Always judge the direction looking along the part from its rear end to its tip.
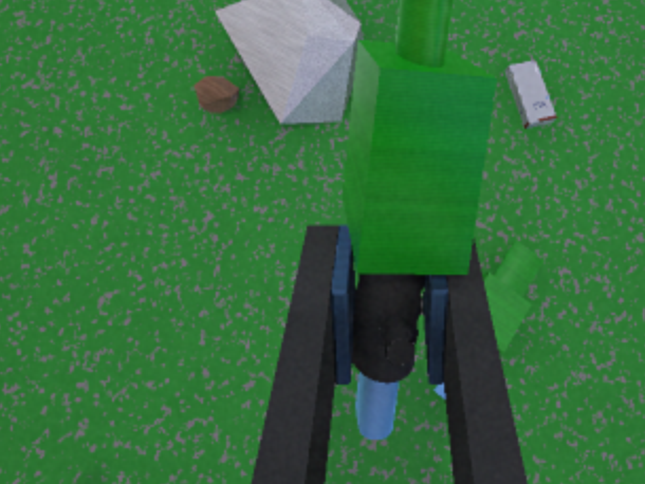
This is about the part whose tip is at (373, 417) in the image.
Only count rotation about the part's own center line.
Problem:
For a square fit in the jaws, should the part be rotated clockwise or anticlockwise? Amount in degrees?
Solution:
Clockwise, 9°
